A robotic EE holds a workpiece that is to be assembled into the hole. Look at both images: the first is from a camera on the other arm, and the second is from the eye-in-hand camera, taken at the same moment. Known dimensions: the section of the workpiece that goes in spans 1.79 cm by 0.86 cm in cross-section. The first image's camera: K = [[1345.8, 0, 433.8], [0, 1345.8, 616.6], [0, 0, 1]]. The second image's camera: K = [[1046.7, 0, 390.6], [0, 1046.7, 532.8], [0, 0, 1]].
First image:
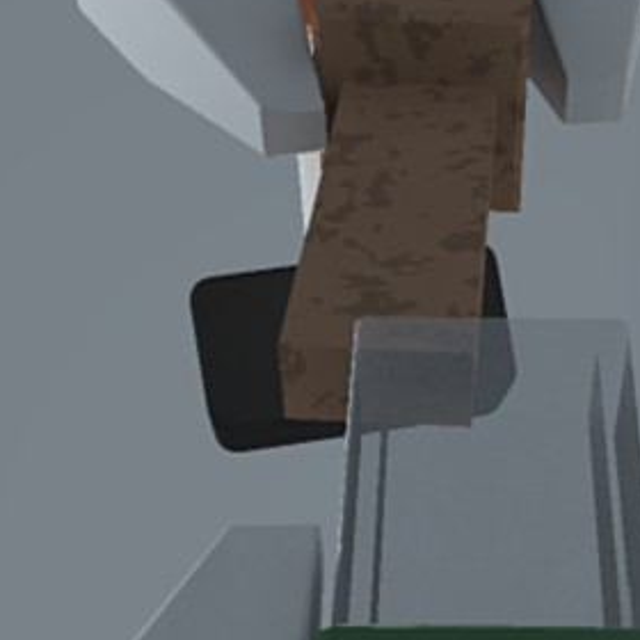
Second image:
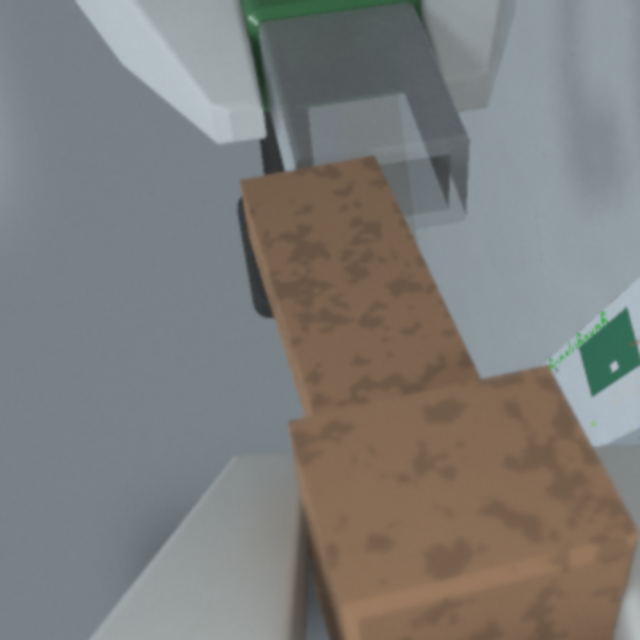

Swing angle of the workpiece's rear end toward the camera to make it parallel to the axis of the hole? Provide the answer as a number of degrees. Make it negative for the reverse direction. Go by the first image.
4
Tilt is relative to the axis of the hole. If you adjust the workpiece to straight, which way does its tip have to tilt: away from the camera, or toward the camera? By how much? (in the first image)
Away from the camera, 4 degrees
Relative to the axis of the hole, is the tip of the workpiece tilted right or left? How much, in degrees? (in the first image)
3° left
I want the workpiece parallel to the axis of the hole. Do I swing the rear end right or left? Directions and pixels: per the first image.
left
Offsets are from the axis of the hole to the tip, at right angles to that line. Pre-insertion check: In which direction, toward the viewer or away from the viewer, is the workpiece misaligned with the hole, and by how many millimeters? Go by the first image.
Away from the viewer, 3.5 mm
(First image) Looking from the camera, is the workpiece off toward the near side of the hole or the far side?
Far side
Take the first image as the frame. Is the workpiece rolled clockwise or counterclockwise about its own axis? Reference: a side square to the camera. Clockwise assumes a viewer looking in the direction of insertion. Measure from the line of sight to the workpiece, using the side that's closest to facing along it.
clockwise
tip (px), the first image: (376, 386)
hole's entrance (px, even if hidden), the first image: (490, 381)
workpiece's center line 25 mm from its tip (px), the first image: (400, 241)
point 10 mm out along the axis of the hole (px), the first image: (489, 309)
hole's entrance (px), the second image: (384, 192)
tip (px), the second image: (310, 196)
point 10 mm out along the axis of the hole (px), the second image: (400, 239)
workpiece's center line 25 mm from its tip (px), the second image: (356, 312)
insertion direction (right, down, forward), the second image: [-0.21, -0.80, 0.55]
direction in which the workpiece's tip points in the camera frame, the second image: [-0.26, -0.75, 0.61]
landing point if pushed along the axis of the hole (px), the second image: (307, 183)
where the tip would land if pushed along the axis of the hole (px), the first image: (375, 406)
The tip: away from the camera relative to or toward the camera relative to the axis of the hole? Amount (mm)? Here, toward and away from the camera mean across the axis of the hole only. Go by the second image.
5.2 mm toward
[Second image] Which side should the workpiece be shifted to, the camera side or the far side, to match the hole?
The far side, 5.2 mm.
